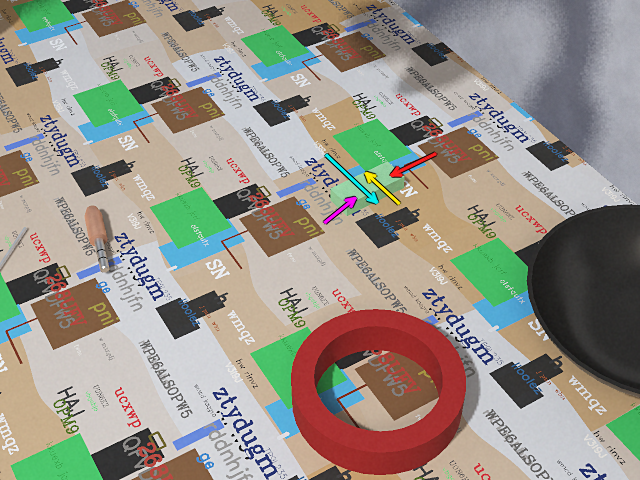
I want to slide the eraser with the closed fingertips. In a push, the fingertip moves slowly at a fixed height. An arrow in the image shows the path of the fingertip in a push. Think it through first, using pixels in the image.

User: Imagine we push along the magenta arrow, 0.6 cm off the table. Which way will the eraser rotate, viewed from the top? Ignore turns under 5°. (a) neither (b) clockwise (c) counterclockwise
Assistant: Center of mass: [367, 188]
Path: [325, 222] to [354, 198]
The line of the push goes through the center of mass.
That leaves almost no lever to turn it.
Answer: a
